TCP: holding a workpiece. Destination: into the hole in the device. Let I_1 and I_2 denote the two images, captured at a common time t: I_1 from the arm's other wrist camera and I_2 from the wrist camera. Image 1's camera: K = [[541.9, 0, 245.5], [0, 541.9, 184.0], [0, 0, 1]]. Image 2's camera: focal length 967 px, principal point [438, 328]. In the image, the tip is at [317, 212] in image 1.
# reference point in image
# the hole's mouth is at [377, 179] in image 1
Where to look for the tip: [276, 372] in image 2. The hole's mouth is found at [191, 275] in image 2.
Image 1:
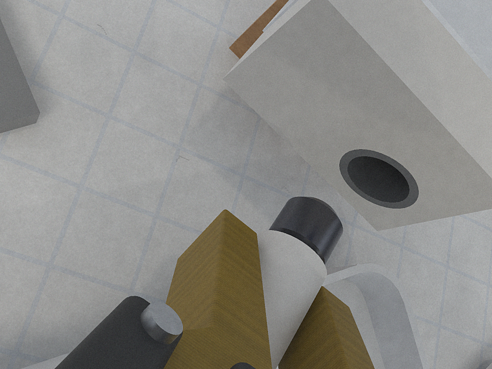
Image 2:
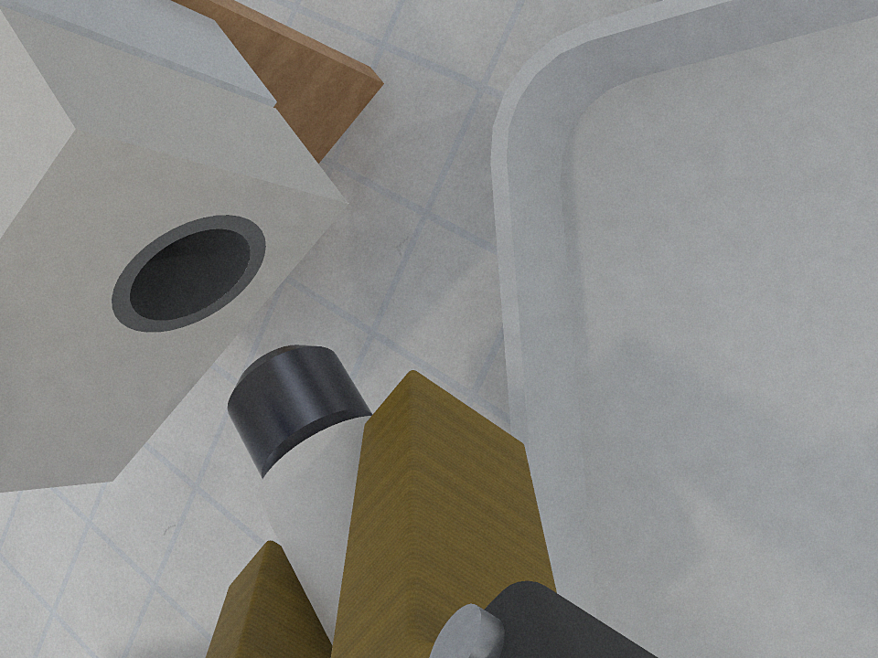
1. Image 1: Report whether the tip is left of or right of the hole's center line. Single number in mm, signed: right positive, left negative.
-7.7
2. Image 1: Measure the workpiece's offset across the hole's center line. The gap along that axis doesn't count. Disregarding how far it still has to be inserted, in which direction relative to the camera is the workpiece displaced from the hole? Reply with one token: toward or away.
away
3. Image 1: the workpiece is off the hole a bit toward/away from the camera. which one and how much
away, 7.3 mm
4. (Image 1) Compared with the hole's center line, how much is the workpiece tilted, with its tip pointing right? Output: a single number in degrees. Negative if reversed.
-1
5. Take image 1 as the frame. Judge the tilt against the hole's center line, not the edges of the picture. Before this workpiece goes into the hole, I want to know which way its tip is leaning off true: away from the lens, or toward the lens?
Away from the lens
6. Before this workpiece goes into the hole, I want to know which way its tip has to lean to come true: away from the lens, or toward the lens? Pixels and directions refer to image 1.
Toward the lens
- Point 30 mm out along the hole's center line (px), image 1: [315, 284]
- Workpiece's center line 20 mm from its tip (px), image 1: [277, 278]
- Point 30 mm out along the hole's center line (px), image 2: [323, 480]
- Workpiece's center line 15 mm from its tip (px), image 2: [332, 471]
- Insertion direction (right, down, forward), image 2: [-0.56, -0.73, 0.39]
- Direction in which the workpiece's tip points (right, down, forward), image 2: [-0.50, -0.74, 0.45]
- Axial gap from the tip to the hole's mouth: 11.4 mm
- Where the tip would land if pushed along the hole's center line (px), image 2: [232, 305]
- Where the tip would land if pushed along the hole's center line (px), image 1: [339, 177]
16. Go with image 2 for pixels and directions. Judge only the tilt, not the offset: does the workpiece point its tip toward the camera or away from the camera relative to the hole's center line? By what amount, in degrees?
Away, 3°
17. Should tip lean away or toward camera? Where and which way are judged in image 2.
toward
